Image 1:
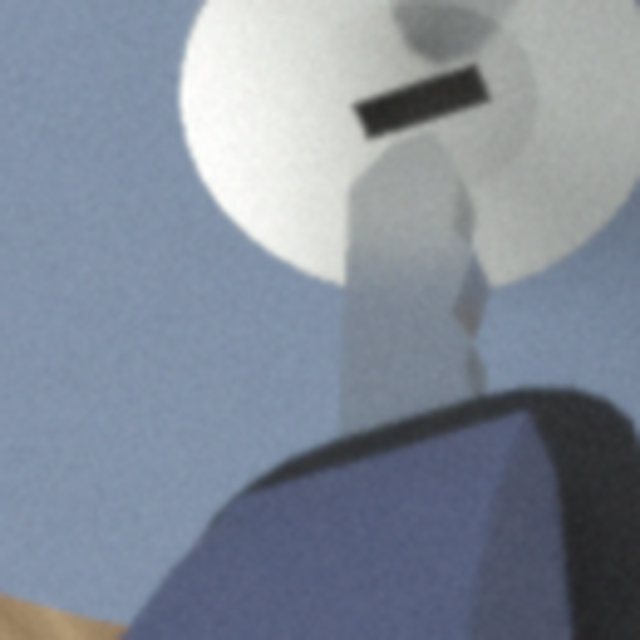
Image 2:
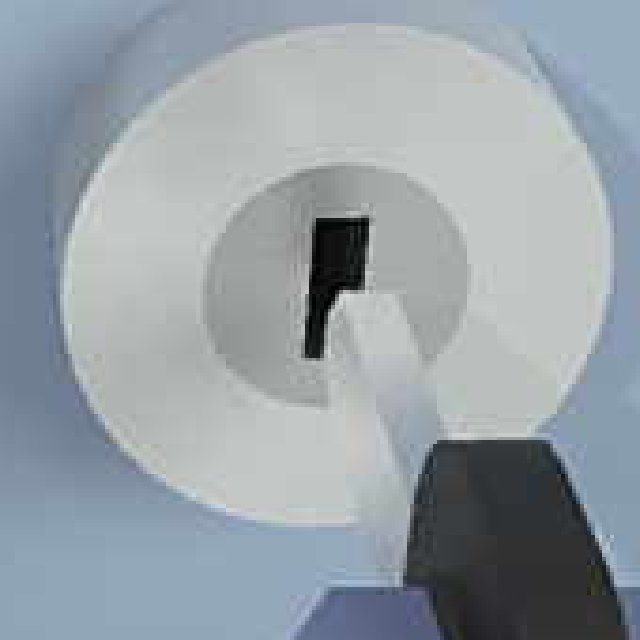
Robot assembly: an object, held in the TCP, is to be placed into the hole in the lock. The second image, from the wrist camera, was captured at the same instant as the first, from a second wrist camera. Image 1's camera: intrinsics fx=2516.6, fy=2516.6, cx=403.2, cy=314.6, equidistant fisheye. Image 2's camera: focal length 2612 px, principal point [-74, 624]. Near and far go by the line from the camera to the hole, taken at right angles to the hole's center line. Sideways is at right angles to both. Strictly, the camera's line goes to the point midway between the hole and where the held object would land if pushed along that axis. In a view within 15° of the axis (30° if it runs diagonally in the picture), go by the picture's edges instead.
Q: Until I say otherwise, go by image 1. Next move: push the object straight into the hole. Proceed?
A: Yes. It's lined up and straight, so guide it straight in.
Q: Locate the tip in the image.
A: [421, 154]
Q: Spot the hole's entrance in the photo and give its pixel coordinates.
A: [421, 101]
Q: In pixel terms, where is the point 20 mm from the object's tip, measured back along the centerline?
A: [421, 367]
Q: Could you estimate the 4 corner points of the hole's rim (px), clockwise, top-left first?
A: [350, 103], [476, 61], [493, 100], [368, 141]
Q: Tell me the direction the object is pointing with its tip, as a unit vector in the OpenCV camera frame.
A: [0.01, -0.59, 0.81]
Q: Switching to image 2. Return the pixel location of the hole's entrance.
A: [335, 288]
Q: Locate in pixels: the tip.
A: [352, 338]
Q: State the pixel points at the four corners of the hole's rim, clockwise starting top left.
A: [314, 217], [370, 216], [356, 358], [302, 358]
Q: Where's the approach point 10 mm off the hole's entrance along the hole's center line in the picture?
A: [364, 376]
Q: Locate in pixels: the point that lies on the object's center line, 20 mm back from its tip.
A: [418, 542]
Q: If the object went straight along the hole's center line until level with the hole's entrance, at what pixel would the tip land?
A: [336, 288]
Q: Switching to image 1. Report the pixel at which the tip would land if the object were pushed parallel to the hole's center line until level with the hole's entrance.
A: [421, 101]
